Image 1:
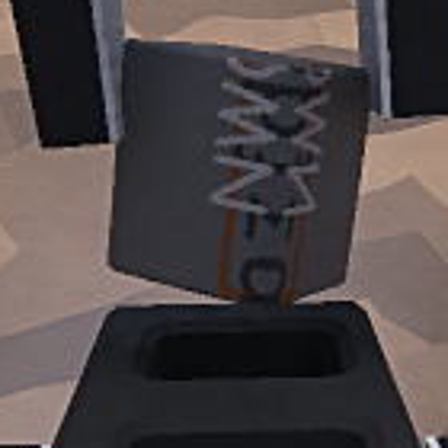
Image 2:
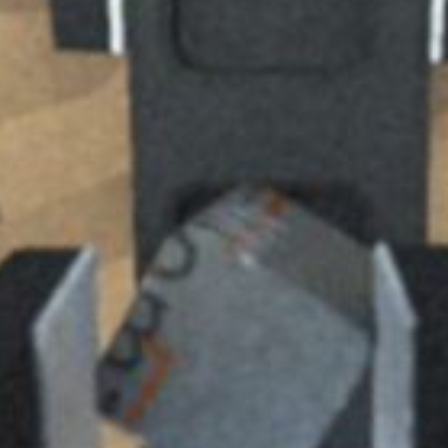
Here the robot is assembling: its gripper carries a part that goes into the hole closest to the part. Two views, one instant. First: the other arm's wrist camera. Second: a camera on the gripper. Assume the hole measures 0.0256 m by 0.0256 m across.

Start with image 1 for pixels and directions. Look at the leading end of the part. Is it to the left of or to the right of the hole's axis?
Left

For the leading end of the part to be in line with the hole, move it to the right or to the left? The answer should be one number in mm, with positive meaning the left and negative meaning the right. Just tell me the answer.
-1.9

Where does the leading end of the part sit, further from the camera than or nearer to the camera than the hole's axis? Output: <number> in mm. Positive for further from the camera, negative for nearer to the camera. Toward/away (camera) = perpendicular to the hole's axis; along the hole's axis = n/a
-0.3

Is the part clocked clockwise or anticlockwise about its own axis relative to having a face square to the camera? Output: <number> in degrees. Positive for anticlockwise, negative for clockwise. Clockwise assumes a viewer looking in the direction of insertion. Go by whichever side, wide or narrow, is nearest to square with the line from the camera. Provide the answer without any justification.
-29

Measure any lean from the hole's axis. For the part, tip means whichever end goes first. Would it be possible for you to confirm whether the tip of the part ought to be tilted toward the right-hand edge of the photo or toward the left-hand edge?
It ought to be tilted toward the right-hand edge.

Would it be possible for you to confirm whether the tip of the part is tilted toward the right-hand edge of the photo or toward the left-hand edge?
It is tilted toward the left-hand edge.

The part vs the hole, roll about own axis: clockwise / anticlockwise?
Clockwise

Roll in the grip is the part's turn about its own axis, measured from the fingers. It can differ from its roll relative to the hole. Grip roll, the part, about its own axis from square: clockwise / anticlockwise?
Clockwise
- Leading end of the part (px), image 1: (229, 275)
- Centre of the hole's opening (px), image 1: (245, 345)
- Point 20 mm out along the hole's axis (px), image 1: (242, 196)
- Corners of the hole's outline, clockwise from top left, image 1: (156, 323), (333, 319), (349, 372), (142, 377)
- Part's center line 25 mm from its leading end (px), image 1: (251, 79)
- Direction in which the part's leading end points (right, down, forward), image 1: [-0.13, 0.93, 0.33]
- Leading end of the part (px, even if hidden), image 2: (278, 302)
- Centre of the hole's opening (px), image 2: (269, 284)
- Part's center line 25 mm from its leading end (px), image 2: (230, 365)
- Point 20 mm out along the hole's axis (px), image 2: (256, 329)
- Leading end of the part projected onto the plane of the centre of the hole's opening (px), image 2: (283, 282)
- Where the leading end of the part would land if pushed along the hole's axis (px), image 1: (231, 346)
